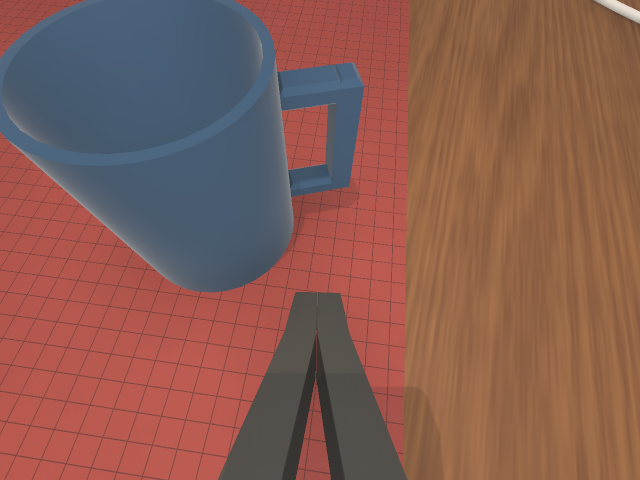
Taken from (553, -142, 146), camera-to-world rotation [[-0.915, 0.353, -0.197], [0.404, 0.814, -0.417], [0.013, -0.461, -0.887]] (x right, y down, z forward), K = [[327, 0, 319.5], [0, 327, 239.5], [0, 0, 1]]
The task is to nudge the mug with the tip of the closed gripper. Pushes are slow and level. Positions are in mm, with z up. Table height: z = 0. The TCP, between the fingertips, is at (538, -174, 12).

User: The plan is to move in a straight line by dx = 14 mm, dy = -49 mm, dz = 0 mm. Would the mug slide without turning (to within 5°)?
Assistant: Yes
